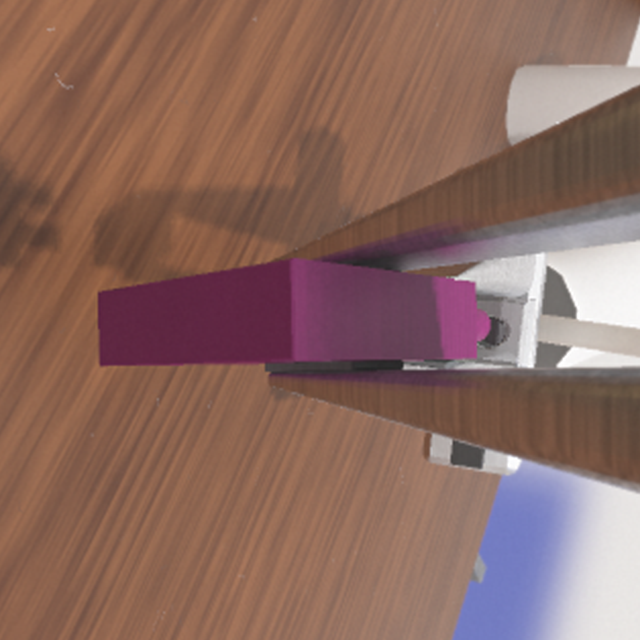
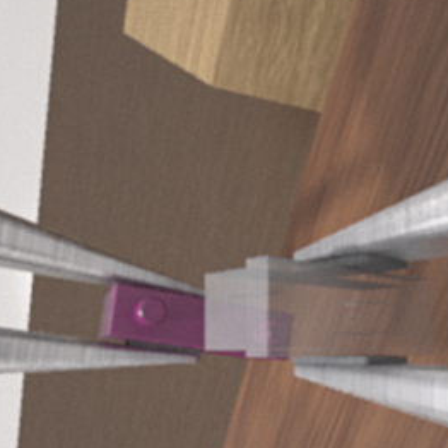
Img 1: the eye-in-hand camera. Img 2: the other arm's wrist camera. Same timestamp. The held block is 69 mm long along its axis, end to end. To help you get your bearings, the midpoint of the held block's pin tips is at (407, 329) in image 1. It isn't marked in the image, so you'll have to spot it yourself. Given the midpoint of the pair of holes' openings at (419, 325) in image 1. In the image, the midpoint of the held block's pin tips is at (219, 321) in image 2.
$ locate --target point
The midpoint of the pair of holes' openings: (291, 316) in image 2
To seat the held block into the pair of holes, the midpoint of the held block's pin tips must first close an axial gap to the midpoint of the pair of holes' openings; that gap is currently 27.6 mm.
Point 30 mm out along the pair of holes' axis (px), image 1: (393, 327)
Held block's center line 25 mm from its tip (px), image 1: (340, 326)
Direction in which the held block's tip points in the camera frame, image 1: [0.72, -0.03, 0.70]
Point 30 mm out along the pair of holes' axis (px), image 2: (222, 320)
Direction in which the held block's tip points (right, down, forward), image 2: [0.37, 0.01, -0.93]
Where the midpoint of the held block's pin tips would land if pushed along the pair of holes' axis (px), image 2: (283, 317)
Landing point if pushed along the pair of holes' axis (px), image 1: (430, 328)
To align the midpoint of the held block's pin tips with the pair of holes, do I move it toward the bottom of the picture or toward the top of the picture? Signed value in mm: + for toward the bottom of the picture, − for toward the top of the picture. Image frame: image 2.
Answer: -0.1
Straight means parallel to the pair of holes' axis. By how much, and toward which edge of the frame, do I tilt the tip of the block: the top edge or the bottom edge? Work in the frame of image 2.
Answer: 2° toward the bottom edge
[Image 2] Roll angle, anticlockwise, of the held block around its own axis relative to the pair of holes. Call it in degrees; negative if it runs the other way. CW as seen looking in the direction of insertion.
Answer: 8
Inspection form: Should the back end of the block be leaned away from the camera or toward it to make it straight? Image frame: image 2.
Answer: The back end should be leaned 23° toward the camera.
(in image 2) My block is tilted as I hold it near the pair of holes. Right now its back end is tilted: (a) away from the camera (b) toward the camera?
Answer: a
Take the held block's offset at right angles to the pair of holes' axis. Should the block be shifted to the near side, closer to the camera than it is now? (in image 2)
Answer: No
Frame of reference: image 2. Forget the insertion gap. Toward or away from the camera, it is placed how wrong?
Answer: Too much toward the camera
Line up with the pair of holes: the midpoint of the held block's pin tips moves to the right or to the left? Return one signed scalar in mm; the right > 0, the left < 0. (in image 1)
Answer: -2.9
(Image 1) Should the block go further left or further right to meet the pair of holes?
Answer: left
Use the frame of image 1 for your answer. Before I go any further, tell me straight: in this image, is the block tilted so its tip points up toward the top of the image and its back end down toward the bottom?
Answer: No
